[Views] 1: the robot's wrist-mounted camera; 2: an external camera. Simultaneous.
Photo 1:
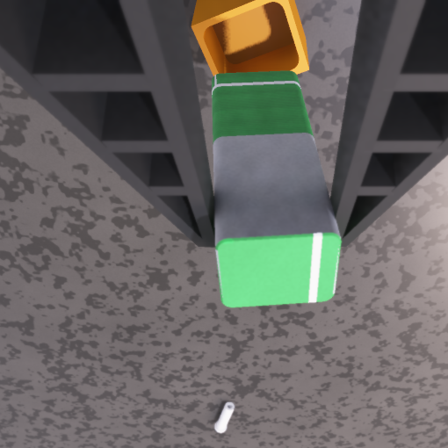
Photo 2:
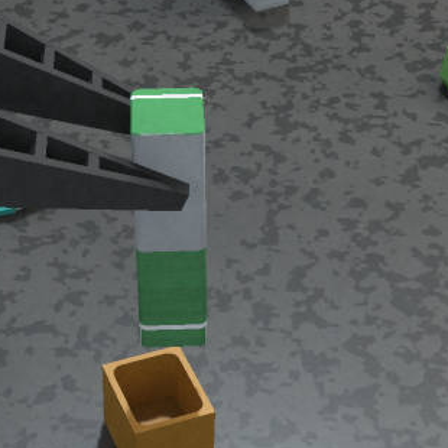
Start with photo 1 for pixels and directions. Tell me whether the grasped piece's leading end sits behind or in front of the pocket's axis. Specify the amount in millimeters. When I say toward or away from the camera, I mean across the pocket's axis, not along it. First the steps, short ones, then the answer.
Photo 1: leading end at [255, 104], pocket at [252, 48]
Photo 2: leading end at [172, 320], pocket at [157, 388]
Let g be the gap along the axis, d the offset away from photo 1's camera, and s the offset to the right in photo 1
s ≈ 1.5 mm
In photo 1 it looks 14.0 mm out along the axis: 0.39 g + 0.92 d - 0.01 s = 14.0
In photo 2 it looks 18.8 mm out along the axis: 0.7 g - 0.03 d + 0.72 s = 18.8
Solving: g = 25.5 mm, d = 4.4 mm
So: 4.4 mm behind
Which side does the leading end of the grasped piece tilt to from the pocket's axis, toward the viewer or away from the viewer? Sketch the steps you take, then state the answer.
If it were straight, the grasped piece would be seen about 28° from end-on
It's seen about 27° from end-on
Its tail end leans 28 - 27 = 1° toward the viewer, so its leading end points away from the viewer
So: Away
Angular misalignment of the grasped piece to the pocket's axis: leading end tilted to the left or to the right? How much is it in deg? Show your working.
Leading end at [255, 104]
50 mm back along its center line: [270, 214]
If it were straight, that would be at [252, 220]
The difference has a component of 17.5 px to the right
At about 4.55 px/mm, that's 17.5 / 4.55 = 3.8 mm
Its tail end leans asin(3.8 / 50) = 4° that way, so its leading end points to the left
So: 4 degrees left
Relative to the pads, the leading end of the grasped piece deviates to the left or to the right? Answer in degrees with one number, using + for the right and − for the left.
-5
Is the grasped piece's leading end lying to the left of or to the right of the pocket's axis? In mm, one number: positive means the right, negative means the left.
1.5
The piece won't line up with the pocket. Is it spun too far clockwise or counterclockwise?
It's spun 20° too far clockwise.
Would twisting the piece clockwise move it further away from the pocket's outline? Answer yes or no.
Yes
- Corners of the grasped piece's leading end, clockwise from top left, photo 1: [210, 73], [298, 69], [295, 133], [216, 136]
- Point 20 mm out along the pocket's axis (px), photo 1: [250, 80]
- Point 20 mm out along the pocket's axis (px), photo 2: [157, 338]
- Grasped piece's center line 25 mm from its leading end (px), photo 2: [170, 248]
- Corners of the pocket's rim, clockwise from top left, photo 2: [110, 367], [175, 350], [206, 409], [139, 427]
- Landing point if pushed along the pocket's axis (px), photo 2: [172, 384]
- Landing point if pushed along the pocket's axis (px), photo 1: [256, 62]
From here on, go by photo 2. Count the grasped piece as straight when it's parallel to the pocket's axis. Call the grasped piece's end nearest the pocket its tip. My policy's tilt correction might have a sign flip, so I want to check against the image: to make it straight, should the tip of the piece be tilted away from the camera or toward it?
The tip should be tilted away from the camera.
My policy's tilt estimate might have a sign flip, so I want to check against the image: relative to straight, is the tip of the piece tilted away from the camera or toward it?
The tip is tilted toward the camera.
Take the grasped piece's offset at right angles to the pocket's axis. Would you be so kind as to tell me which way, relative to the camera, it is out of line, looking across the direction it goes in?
Away from the camera
